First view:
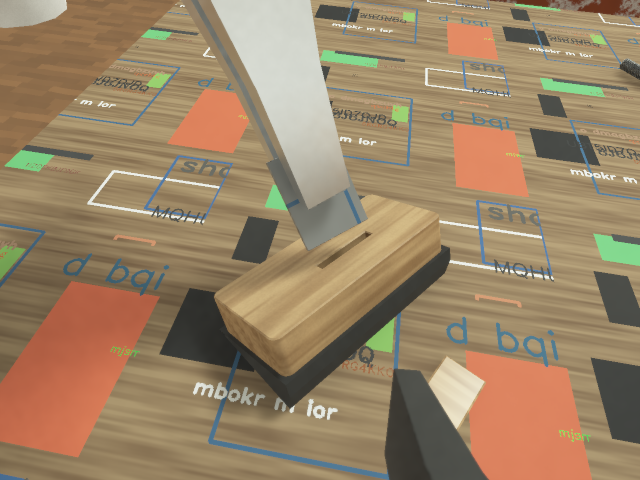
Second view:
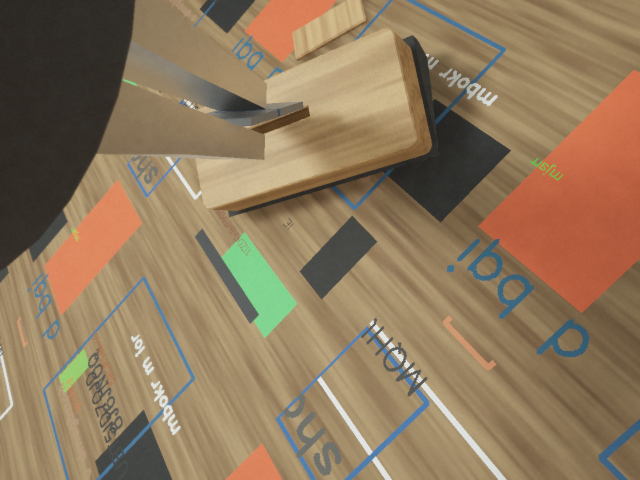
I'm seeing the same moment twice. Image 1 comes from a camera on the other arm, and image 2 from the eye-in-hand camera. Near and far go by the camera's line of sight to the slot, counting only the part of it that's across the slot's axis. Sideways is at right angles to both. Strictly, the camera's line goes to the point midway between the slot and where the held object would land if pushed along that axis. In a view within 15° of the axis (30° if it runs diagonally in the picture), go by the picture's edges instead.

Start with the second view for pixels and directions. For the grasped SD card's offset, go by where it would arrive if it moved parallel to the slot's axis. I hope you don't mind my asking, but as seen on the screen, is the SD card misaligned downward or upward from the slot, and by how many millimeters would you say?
Upward, 4.2 mm
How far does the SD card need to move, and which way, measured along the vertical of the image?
4.2 mm toward the bottom
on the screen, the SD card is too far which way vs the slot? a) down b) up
b
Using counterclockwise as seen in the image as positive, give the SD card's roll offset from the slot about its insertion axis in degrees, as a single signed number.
-16
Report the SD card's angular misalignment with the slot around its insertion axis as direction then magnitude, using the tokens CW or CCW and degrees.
CW 16
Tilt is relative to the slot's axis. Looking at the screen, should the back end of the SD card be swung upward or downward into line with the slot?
upward
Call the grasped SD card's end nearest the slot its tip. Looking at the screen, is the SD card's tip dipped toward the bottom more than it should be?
No
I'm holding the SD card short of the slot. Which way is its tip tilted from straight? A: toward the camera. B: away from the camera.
B
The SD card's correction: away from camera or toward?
Away from the camera.
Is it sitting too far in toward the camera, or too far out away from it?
Too far in toward the camera
